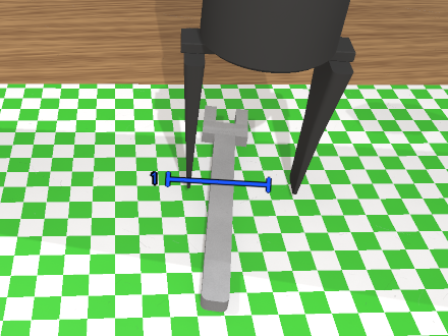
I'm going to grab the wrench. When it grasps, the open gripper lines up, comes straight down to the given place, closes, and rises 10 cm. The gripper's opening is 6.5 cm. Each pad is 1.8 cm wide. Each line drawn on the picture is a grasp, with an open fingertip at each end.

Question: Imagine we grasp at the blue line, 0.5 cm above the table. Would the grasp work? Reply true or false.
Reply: true
